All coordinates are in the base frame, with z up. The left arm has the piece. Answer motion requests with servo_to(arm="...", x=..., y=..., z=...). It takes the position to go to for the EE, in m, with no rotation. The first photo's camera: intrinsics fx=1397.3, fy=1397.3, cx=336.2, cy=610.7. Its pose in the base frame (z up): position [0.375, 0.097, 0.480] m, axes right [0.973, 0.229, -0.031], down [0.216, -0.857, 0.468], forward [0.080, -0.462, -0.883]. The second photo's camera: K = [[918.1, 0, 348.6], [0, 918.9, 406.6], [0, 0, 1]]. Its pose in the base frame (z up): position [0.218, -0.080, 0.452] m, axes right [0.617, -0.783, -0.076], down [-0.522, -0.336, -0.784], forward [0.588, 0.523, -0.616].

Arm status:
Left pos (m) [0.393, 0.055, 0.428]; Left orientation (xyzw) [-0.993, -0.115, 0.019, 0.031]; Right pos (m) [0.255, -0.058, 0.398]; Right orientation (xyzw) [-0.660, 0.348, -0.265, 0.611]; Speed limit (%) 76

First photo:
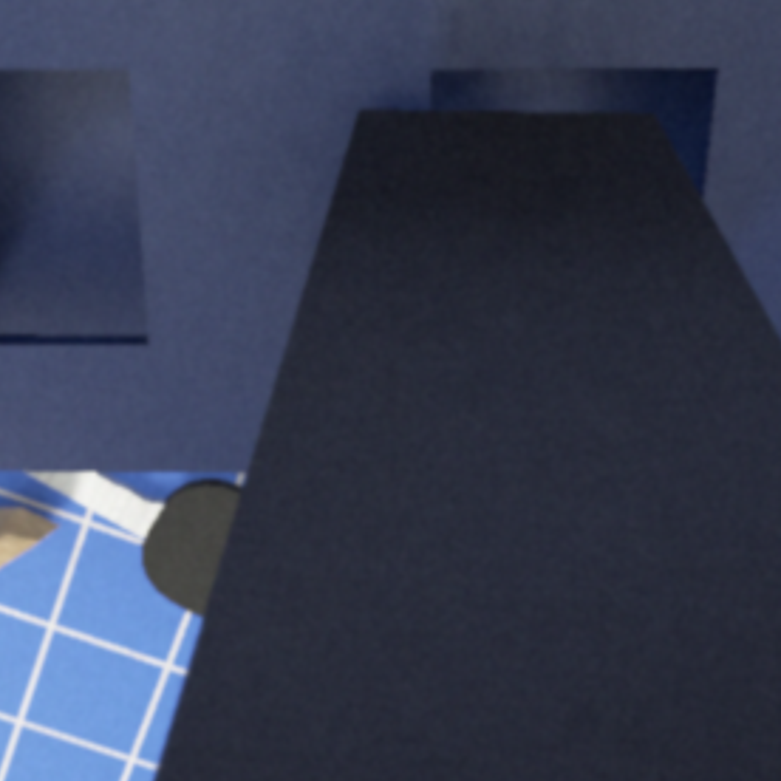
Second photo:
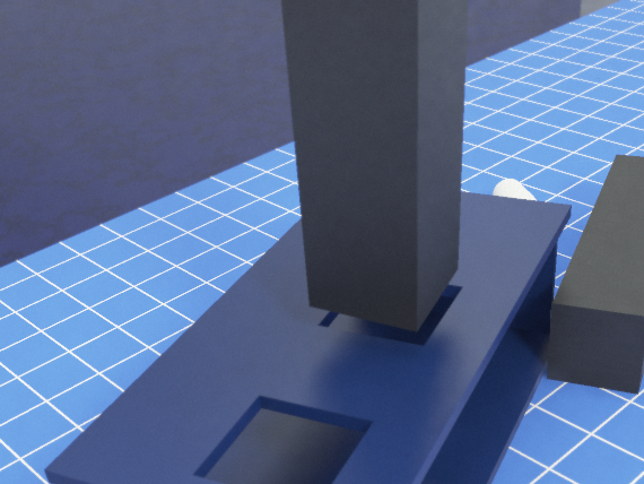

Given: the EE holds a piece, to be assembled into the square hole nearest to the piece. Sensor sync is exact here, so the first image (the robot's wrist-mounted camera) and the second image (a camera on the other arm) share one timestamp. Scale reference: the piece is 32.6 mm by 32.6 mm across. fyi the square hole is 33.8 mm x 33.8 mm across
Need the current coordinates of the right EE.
[0.255, -0.058, 0.398]
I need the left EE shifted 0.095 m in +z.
servo_to(arm="left", x=0.393, y=0.055, z=0.523)
